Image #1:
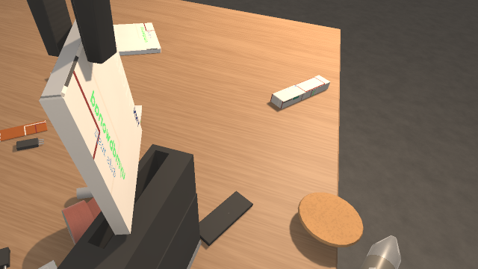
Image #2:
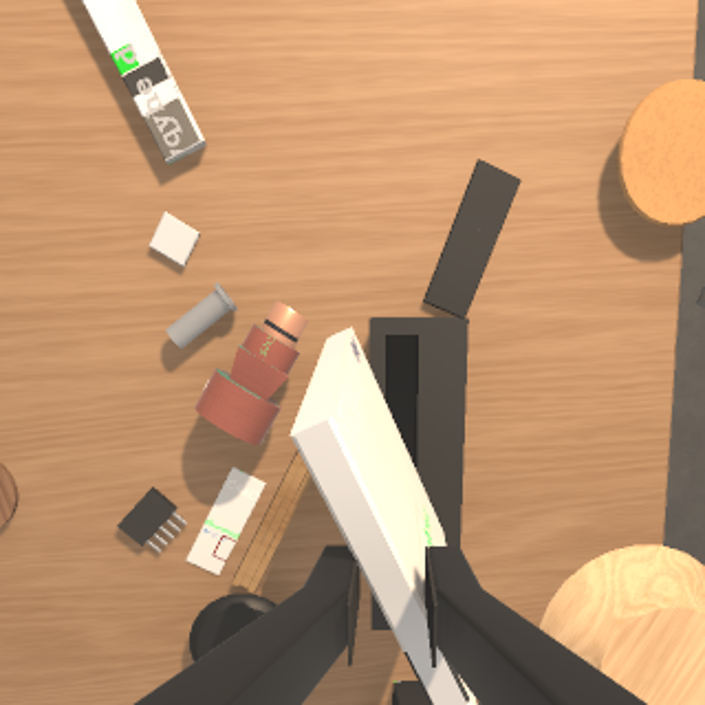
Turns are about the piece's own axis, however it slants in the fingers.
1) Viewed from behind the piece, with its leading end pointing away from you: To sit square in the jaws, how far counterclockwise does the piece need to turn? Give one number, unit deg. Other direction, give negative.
-23.8

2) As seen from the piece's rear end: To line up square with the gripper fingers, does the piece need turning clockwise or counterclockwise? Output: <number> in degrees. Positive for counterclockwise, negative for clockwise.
-23.8

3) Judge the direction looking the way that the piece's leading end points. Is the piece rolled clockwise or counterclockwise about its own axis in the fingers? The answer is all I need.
Counterclockwise
